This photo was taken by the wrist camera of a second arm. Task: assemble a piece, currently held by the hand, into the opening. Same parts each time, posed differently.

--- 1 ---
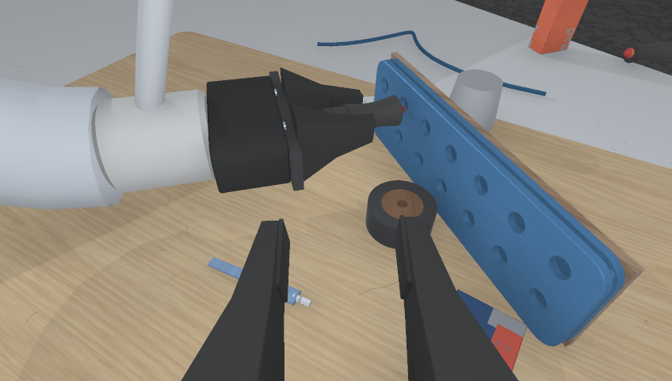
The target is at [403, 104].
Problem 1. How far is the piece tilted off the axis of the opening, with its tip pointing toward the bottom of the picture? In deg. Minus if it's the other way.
+0.8
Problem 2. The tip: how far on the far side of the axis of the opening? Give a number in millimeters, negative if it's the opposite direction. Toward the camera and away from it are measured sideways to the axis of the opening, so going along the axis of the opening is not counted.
-4.1
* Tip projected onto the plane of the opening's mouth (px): [407, 108]

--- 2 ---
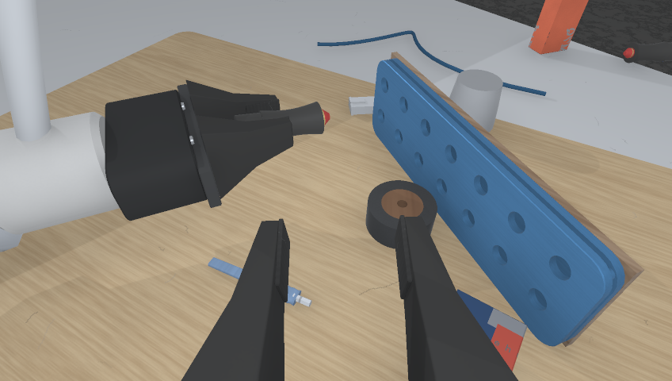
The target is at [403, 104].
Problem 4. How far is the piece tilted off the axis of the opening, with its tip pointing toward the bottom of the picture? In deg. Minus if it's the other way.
+1.9
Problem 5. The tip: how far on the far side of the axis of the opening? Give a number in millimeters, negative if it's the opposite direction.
-1.8
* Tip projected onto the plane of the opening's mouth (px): [404, 100]

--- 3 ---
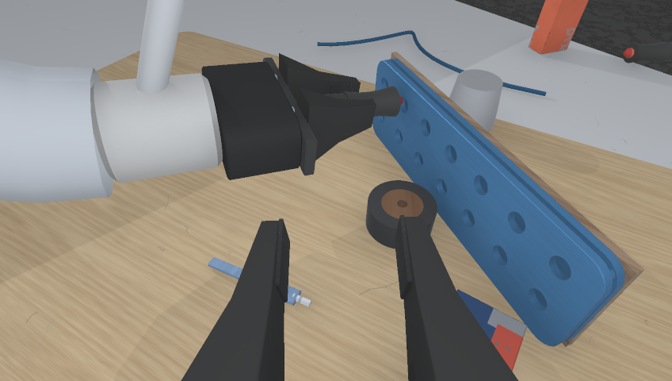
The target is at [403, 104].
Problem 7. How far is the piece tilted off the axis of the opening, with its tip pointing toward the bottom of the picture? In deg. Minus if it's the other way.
+3.9
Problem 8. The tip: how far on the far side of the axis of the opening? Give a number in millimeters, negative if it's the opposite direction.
+1.3
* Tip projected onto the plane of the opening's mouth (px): [401, 100]

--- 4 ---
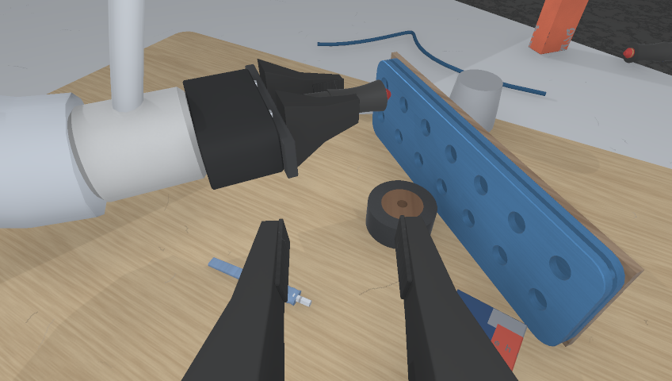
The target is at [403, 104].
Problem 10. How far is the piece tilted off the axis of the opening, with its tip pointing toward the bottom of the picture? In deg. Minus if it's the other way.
+0.2
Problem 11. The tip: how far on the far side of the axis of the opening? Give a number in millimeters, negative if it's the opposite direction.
-3.5
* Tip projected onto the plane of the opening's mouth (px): [403, 90]

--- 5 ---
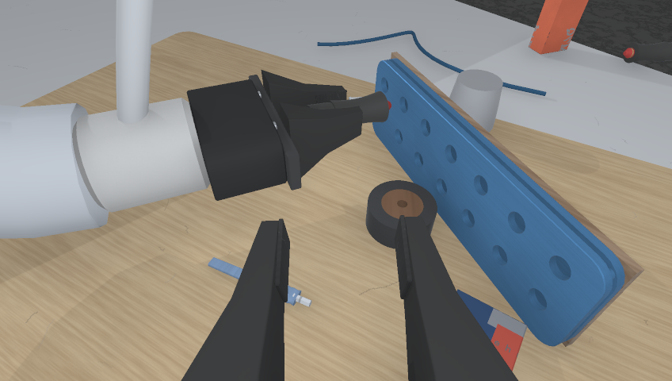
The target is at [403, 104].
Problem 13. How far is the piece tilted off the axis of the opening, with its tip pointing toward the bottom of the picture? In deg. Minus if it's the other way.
+0.5
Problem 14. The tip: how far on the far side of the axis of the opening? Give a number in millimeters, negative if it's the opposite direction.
-0.6
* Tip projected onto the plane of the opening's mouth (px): [403, 102]

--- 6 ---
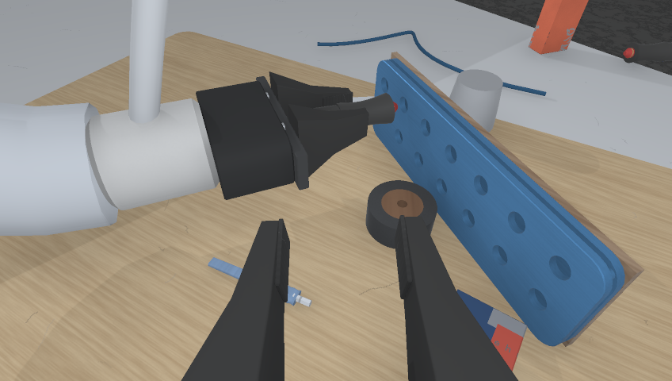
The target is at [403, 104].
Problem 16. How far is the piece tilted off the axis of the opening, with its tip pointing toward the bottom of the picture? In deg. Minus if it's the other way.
0.0
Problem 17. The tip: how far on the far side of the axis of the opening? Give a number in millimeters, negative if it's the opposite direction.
0.0
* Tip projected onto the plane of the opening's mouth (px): [403, 104]

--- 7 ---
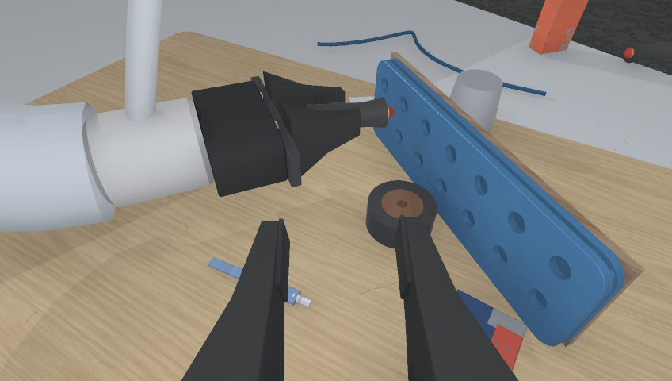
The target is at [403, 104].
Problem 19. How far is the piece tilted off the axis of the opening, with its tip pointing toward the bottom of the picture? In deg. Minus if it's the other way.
+6.3
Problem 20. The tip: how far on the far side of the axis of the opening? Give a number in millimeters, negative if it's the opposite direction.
+0.4
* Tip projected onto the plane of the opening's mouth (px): [404, 109]

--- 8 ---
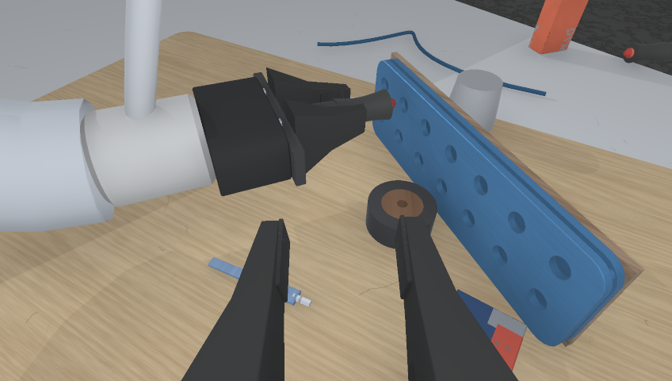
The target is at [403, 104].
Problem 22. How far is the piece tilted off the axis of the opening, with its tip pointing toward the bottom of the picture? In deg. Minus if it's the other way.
0.0
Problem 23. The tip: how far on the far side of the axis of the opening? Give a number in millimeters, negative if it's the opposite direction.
-0.8
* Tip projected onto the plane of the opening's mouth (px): [403, 100]
